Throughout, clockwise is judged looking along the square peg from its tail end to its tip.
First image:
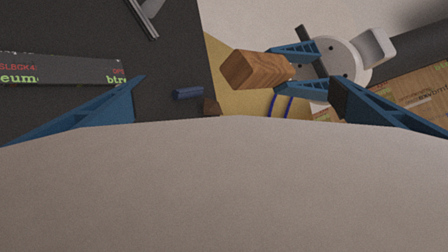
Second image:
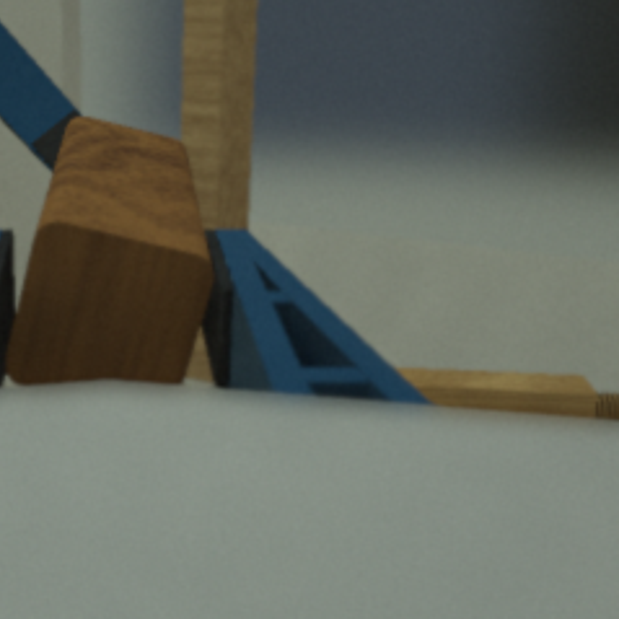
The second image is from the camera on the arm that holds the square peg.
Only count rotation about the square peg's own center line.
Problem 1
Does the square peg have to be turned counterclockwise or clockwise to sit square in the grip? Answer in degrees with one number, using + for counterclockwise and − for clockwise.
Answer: 14
